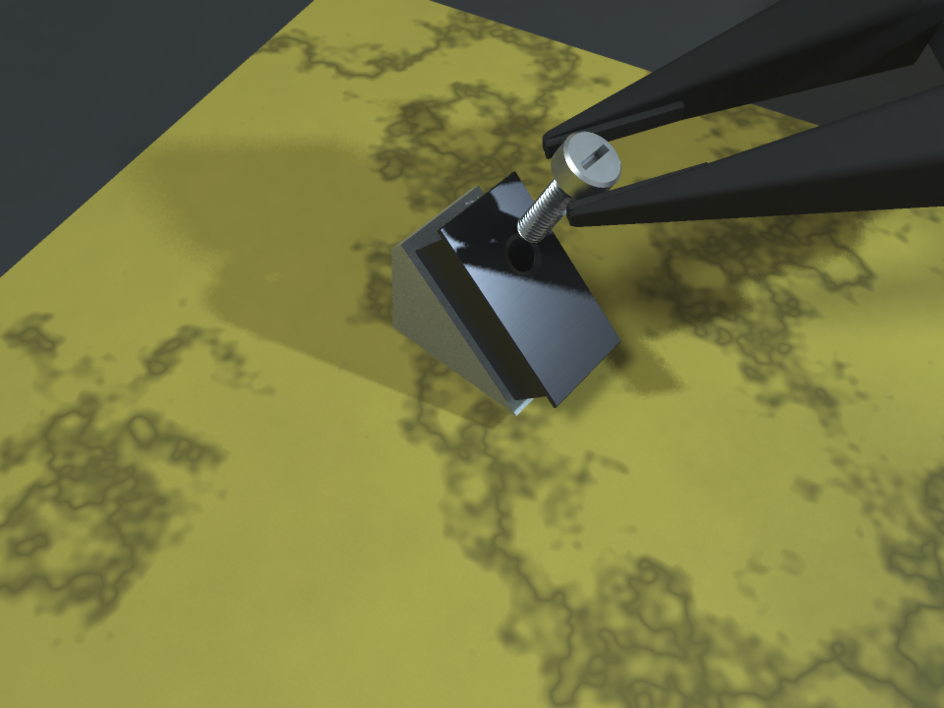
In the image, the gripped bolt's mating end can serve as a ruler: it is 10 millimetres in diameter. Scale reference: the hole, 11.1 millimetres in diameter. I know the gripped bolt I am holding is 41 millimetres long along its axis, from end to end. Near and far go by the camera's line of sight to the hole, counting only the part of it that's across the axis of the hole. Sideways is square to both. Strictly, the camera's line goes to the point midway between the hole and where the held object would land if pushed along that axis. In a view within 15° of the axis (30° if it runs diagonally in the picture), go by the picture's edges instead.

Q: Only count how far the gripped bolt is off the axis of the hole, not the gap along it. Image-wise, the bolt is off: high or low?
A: High

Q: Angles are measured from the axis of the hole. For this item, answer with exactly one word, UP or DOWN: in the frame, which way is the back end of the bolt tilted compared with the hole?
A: UP

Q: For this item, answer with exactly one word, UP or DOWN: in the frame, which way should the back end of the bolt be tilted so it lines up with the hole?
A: DOWN

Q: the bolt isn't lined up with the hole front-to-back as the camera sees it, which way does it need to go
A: forward, toward the camera

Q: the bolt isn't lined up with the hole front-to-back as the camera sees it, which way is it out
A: back, away from the camera

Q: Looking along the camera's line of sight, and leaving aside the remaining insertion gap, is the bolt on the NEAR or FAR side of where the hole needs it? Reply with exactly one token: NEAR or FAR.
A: FAR
